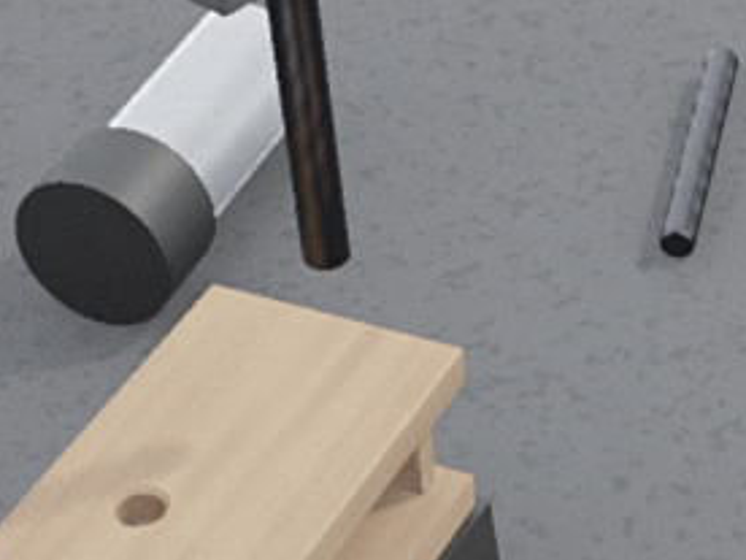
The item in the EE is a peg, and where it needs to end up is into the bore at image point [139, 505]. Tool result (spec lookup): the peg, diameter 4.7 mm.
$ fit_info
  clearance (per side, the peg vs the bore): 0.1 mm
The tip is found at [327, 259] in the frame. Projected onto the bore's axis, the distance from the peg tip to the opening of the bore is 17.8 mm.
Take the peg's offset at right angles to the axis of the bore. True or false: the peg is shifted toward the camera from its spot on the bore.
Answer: False
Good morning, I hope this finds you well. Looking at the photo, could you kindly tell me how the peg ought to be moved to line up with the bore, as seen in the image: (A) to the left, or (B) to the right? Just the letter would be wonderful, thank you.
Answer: A
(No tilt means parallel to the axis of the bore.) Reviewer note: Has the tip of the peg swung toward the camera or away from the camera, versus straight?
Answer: The tip has swung 2° away from the camera.
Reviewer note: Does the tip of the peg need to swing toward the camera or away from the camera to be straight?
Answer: The tip needs to swing 2° toward the camera.
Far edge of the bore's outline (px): [137, 489]
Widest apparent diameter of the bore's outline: 52 px
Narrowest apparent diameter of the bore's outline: 33 px
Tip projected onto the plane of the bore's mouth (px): [343, 400]
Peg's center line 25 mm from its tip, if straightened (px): [300, 36]
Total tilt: 2 degrees
